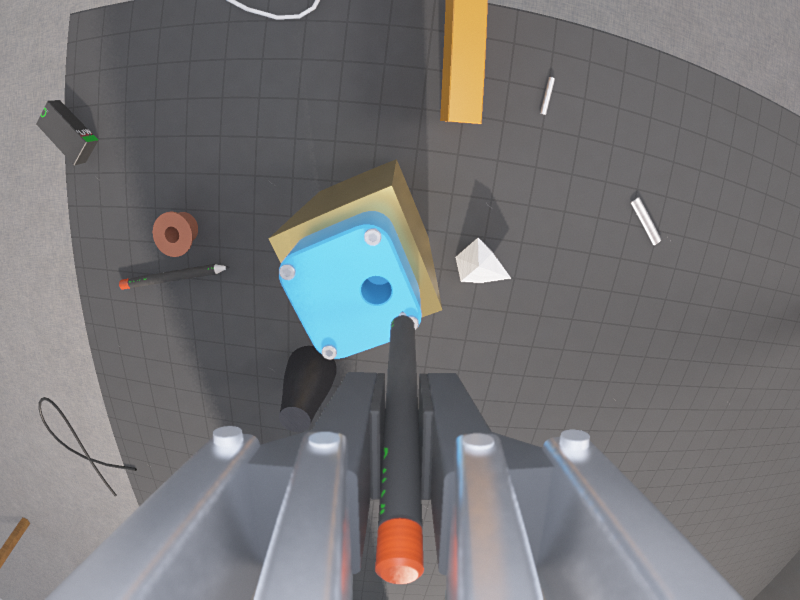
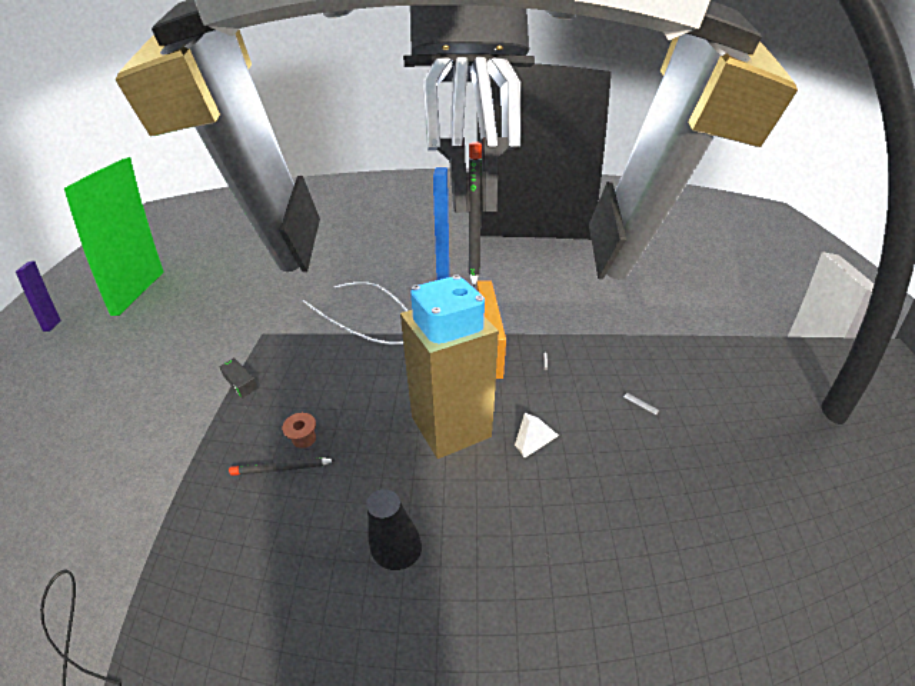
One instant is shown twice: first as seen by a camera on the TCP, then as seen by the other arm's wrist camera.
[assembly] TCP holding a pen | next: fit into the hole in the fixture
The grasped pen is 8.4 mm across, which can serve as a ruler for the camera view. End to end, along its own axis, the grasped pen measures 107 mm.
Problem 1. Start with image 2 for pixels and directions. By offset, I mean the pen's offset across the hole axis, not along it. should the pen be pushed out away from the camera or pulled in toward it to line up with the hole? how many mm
pushed out away from the camera, 4 mm

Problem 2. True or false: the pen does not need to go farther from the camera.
False

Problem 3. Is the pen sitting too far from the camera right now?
No

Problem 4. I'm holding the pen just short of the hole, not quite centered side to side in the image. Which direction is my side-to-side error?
Rightward.

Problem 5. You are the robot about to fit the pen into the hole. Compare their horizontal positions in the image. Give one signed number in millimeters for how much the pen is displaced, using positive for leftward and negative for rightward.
-11 mm

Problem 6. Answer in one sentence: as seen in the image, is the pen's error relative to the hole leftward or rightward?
Its error is rightward.
